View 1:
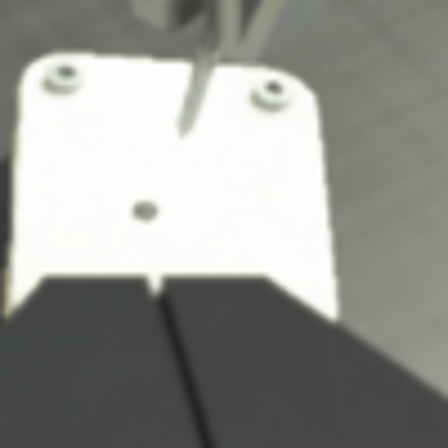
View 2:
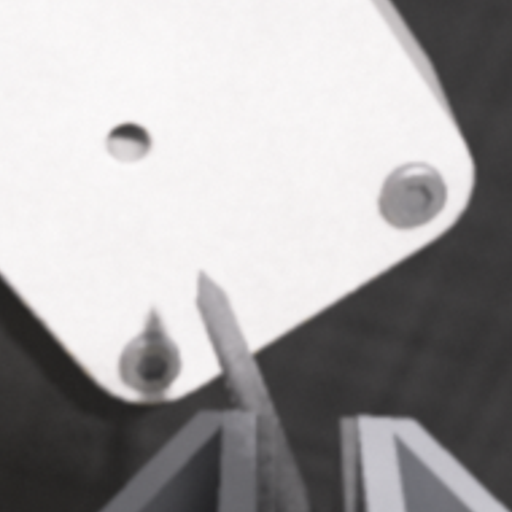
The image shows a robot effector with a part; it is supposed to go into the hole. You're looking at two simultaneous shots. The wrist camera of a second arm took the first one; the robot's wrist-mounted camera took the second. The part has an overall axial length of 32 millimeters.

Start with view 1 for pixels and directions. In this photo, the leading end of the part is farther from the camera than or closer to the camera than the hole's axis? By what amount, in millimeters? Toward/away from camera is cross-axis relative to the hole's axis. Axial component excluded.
4 mm closer
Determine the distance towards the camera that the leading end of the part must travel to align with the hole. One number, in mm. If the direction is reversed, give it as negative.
-4
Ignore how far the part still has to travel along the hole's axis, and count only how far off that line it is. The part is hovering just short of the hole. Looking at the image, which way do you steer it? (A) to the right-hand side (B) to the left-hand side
B
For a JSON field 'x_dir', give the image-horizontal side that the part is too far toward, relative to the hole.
right
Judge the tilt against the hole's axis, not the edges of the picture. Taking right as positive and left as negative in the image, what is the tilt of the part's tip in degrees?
-4°
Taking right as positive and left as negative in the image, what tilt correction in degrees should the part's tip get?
4°
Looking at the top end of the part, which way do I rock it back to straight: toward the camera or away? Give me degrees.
Away from the camera, 9°
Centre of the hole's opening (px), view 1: (144, 210)
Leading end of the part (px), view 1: (180, 142)
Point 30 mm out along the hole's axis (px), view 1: (173, 27)
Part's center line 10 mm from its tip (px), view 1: (196, 90)
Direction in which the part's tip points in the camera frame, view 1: [-0.05, 0.62, 0.79]
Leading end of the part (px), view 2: (200, 271)
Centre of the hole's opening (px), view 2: (128, 146)
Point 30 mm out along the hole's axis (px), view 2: (157, 346)
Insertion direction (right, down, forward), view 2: [-0.07, -0.65, 0.76]
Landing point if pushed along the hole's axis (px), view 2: (181, 168)
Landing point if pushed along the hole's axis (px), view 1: (163, 238)
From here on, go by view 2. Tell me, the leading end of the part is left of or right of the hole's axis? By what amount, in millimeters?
4 mm right
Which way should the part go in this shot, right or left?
It should go left.
